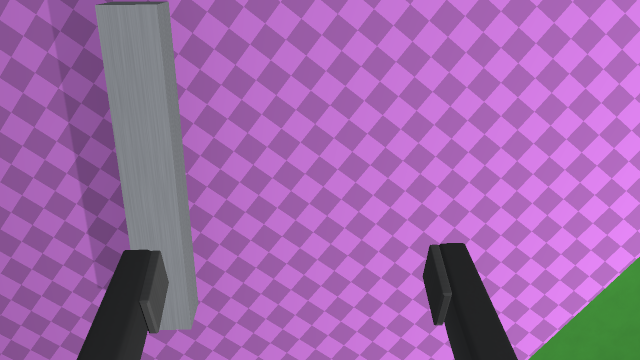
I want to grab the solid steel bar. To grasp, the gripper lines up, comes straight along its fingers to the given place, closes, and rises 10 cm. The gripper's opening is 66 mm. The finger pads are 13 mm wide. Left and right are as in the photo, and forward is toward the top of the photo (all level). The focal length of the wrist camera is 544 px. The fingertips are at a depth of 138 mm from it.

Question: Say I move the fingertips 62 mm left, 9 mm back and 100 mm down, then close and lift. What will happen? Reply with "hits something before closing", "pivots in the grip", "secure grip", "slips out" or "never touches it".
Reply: secure grip
